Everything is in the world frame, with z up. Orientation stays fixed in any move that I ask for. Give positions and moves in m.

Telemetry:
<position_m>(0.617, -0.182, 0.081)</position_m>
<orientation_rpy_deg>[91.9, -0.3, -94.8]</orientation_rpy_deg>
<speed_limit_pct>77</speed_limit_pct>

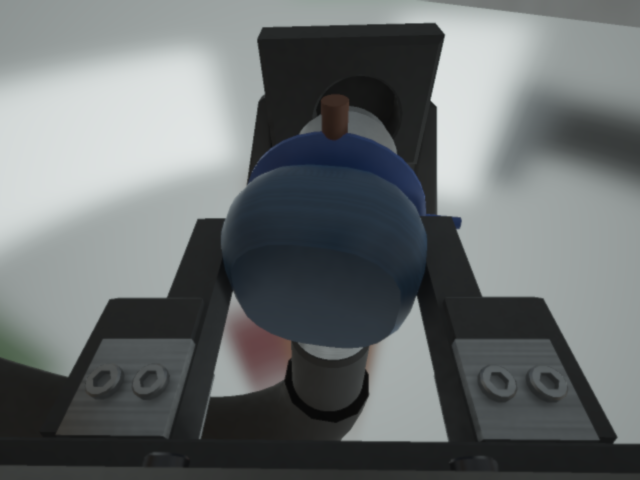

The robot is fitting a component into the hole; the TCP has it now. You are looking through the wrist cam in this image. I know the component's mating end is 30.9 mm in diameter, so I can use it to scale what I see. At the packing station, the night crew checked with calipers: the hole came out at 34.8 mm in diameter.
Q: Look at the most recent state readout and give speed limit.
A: 77%
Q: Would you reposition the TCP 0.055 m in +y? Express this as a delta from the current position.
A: (0.000, 0.055, 0.000)
